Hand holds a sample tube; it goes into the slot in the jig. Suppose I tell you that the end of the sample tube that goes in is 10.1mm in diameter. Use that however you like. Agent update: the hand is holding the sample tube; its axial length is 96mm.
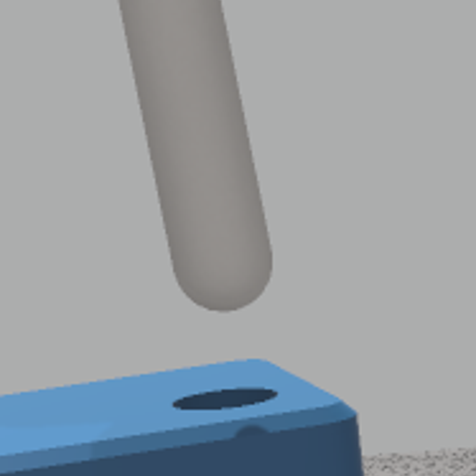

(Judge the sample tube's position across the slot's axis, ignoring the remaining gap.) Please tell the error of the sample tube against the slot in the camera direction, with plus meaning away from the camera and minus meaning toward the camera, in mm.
-10.2 mm
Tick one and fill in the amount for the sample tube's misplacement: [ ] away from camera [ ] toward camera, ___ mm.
Toward camera, 10.2 mm
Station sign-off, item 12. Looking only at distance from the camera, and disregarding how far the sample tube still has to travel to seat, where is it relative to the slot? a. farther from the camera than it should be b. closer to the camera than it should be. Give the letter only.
b
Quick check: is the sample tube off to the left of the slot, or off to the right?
It's off to the right.
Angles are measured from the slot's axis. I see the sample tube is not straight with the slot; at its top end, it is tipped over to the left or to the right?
It is tipped to the left.
